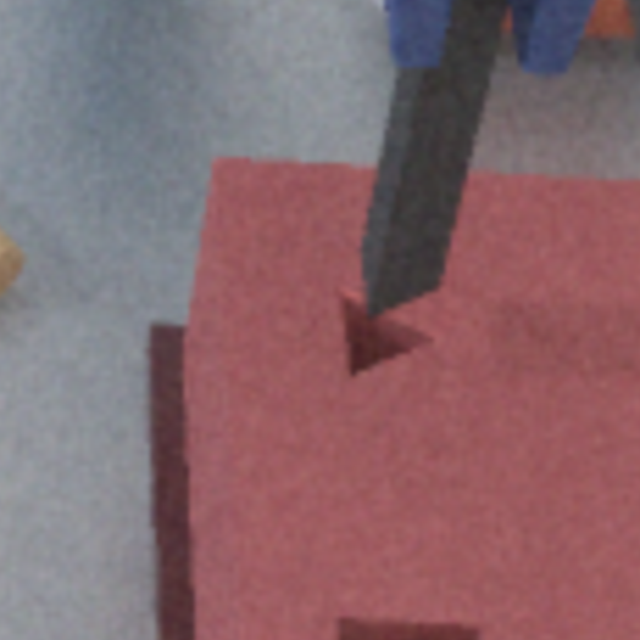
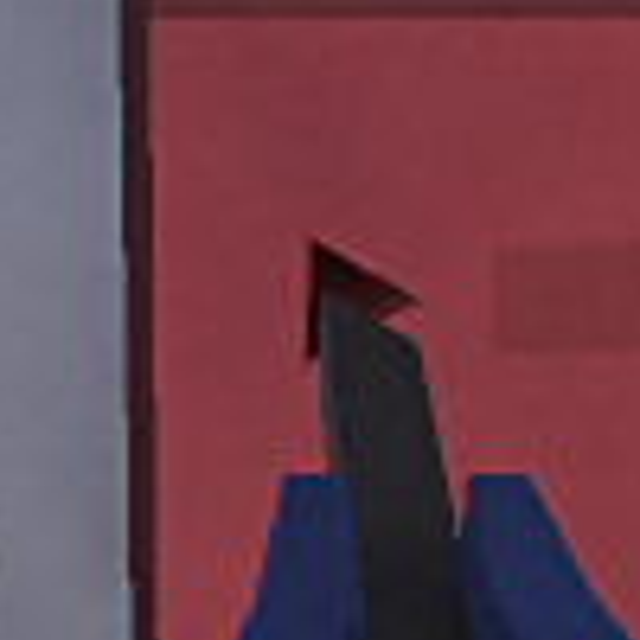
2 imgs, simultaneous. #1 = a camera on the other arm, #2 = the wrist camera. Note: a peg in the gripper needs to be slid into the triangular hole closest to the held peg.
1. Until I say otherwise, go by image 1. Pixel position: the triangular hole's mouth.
[376, 332]
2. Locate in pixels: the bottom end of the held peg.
[389, 286]
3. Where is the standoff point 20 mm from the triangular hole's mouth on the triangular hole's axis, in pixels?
[404, 205]
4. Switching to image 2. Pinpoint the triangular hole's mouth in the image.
[347, 303]
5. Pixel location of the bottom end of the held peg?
[353, 343]
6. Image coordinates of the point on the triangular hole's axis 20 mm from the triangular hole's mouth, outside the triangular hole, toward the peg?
[359, 392]
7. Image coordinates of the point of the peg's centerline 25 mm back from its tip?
[370, 467]
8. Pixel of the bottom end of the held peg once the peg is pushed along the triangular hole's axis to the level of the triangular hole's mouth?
[348, 308]
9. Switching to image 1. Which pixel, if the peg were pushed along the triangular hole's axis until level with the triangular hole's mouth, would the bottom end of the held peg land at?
[377, 336]
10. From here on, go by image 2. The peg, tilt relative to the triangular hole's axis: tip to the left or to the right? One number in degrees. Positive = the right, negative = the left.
0
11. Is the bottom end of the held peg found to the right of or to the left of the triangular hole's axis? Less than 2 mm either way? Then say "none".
none
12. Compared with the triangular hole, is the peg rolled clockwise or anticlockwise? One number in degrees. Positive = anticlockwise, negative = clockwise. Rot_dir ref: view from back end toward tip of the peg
0
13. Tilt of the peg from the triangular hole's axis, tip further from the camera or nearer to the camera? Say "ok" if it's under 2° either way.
ok
